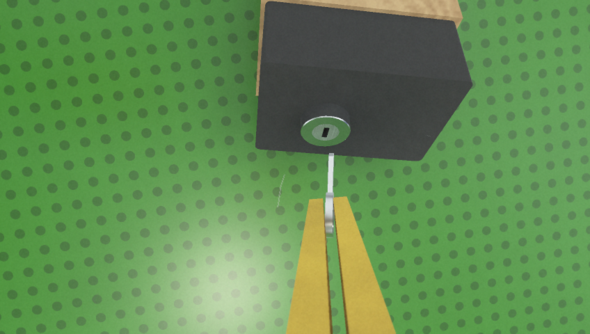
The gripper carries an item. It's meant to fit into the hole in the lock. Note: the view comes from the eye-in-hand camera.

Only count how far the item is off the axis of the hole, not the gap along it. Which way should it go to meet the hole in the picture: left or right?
Left

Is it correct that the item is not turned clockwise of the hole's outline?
Yes

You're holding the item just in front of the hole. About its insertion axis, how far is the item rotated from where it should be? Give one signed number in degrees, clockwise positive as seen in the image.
-13°

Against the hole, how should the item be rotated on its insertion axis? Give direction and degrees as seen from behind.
Clockwise 13°

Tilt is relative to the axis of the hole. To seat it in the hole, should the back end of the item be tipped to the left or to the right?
right

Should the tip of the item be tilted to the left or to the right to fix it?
The tip should be tilted to the left.

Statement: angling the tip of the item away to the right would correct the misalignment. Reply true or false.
false

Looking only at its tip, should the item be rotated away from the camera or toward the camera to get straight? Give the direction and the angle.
Away from the camera, 8°

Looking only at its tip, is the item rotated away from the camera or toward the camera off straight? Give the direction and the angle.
Toward the camera, 8°

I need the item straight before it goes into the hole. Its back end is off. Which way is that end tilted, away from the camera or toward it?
Away from the camera.
